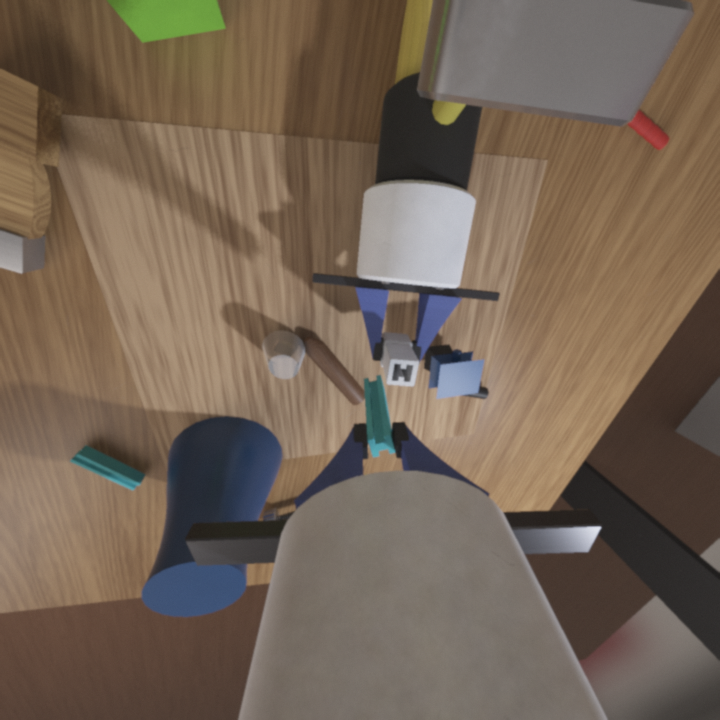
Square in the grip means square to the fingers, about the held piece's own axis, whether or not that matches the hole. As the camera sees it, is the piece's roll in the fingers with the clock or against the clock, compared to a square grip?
against the clock
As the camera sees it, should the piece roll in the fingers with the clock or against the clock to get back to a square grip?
with the clock
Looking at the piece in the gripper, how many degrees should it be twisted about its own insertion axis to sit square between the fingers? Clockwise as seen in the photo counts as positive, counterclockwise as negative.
13°
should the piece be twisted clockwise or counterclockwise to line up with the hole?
clockwise
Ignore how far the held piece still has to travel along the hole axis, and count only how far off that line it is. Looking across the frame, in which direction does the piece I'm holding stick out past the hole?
To the left.
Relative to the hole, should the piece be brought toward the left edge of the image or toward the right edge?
It should be brought toward the right edge.
